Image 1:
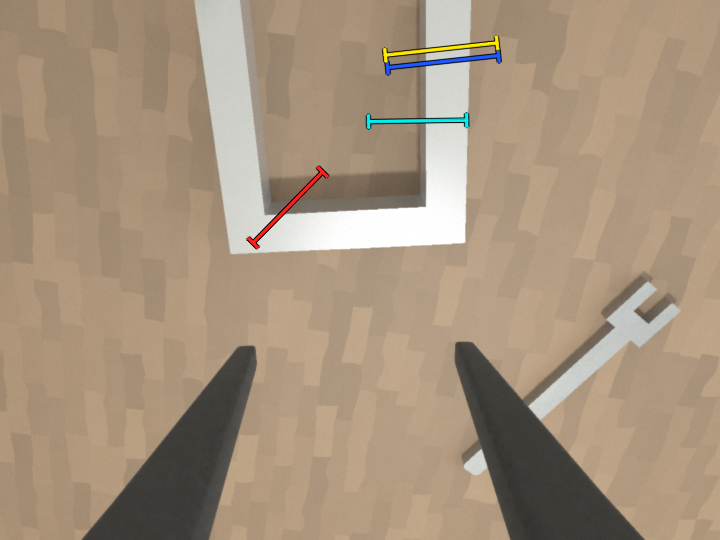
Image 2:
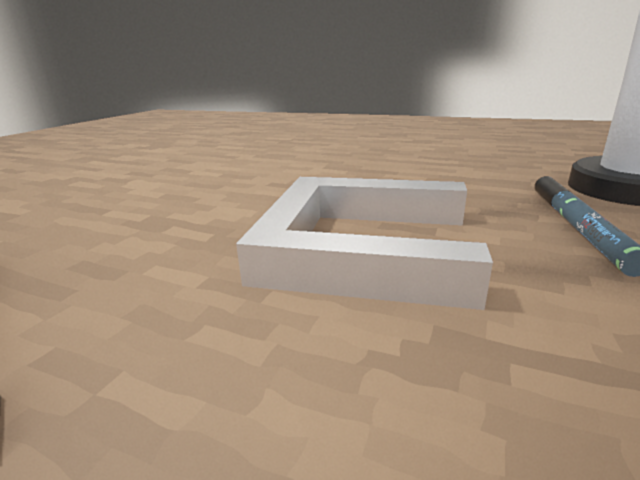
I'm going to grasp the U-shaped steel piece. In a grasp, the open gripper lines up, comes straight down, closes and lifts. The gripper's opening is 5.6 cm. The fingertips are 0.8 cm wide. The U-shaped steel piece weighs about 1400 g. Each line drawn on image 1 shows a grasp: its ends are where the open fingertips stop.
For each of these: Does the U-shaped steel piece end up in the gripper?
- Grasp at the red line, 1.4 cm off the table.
No
